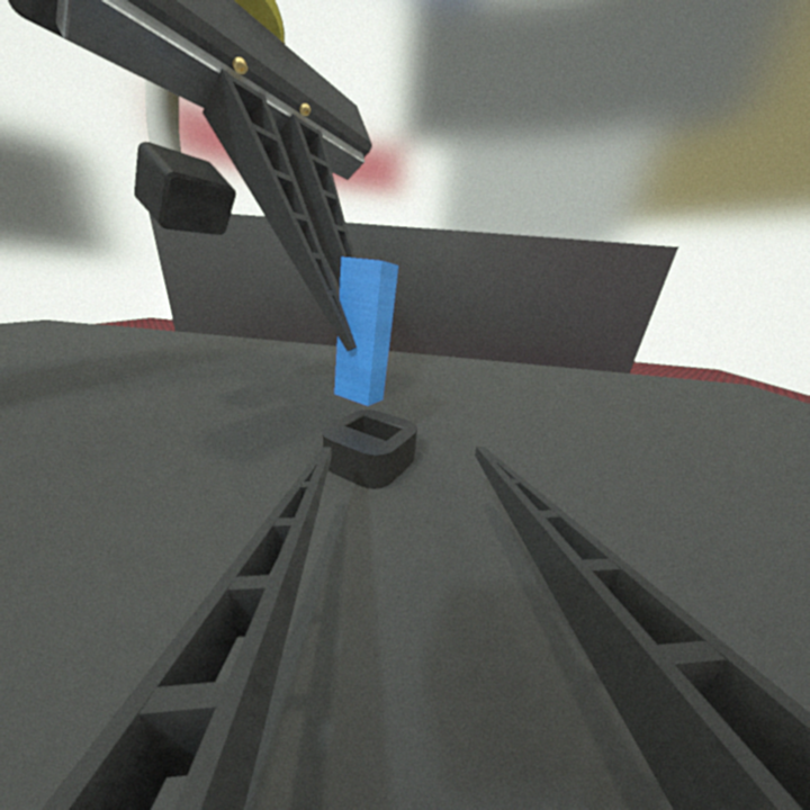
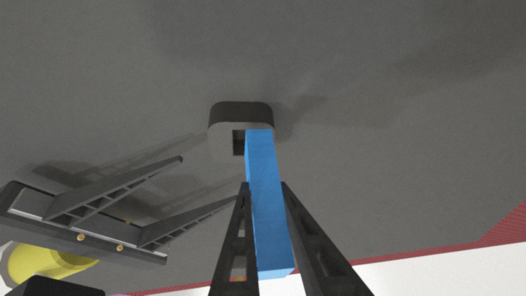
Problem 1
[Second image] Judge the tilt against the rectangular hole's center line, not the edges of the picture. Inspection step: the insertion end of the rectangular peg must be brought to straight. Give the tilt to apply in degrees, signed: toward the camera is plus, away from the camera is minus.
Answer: -2°

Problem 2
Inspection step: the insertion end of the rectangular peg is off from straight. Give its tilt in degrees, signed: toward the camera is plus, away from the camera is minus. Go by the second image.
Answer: 2°

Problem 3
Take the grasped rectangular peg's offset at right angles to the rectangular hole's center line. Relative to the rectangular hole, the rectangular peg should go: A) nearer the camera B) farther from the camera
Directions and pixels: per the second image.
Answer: B

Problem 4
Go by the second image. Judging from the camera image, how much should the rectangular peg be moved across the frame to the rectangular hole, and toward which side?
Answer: 7 mm toward the left

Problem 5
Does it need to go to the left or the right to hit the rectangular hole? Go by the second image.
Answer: left

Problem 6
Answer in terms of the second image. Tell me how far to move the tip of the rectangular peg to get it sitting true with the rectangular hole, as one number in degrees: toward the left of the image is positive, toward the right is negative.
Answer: -3°

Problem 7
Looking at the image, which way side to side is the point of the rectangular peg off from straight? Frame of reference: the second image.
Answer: Left

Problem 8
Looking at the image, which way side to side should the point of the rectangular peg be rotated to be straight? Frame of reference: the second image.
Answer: Right
